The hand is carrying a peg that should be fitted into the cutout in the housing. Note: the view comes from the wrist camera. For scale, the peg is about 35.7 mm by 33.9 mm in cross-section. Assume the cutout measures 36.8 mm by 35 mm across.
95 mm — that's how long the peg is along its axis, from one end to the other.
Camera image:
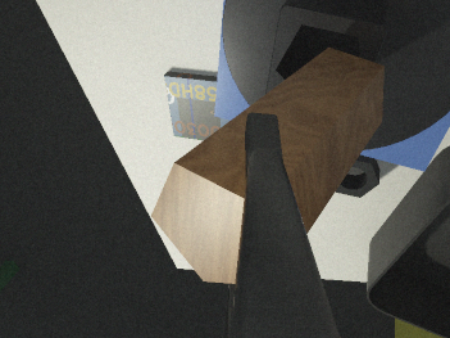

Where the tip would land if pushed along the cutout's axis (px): (346, 79)
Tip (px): (344, 92)
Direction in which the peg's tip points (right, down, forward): [0.52, -0.49, 0.70]
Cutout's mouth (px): (320, 67)
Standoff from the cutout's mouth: 11 mm
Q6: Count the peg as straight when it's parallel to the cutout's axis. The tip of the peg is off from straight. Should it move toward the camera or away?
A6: toward
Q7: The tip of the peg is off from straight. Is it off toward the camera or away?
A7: away
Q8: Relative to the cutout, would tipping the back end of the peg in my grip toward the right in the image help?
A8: Yes
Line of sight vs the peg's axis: 27°
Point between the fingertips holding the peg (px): (249, 187)
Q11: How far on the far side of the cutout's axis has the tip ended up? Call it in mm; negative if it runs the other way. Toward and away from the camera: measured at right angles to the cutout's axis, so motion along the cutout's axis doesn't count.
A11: +3
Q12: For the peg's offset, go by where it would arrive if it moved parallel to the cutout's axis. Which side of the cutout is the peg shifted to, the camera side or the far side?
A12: The far side, 3 mm.
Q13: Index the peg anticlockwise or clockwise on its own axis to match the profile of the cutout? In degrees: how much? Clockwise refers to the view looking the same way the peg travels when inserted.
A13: 0°
